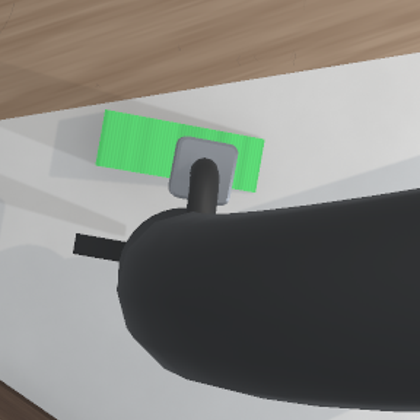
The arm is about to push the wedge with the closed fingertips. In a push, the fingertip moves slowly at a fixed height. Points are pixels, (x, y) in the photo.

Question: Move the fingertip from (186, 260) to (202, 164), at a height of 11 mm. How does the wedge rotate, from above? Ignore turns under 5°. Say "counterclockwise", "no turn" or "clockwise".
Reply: counterclockwise
